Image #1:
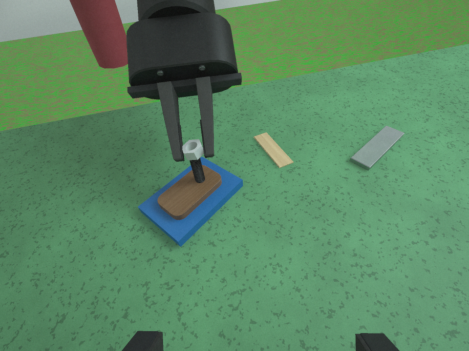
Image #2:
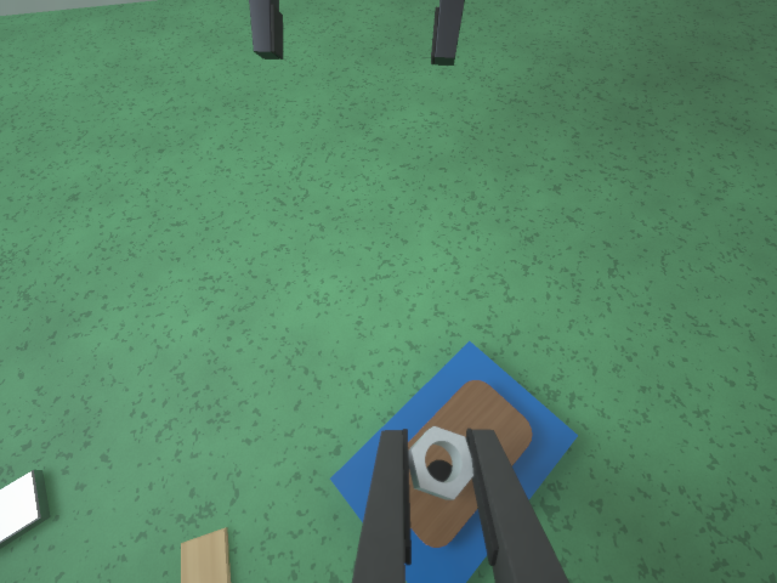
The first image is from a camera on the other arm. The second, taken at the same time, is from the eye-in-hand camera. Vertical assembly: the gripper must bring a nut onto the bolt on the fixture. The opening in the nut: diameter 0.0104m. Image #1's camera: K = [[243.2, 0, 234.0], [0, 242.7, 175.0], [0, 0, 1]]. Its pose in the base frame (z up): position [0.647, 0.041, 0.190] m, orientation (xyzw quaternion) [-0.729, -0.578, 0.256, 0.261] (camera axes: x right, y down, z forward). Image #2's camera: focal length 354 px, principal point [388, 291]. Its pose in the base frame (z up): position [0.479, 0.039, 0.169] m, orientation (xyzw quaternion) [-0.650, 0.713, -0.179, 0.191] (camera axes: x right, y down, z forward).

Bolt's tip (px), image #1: [194, 157]
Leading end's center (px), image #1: [195, 153]
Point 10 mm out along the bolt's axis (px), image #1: [192, 149]
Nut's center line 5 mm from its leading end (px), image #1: [193, 149]
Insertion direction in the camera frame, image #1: [0.07, 0.68, 0.73]
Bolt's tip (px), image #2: [441, 477]
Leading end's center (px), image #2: [435, 463]
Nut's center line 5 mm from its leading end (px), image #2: [440, 462]
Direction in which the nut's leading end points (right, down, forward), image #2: [-0.14, 0.50, 0.85]
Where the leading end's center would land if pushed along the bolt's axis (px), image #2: [433, 465]
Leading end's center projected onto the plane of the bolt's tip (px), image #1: [196, 160]

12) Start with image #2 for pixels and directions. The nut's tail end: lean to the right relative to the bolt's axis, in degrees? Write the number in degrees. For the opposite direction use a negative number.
11

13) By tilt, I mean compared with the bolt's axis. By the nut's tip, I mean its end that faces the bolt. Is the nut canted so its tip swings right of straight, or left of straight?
Left

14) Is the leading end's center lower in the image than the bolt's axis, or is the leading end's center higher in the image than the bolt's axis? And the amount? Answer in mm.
Higher, 3.1 mm

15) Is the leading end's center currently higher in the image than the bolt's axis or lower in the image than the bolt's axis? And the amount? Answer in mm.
Higher, 3.1 mm

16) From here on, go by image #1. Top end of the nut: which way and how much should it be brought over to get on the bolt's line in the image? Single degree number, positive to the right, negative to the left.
11°

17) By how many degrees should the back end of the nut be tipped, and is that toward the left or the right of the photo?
11°, toward the right.
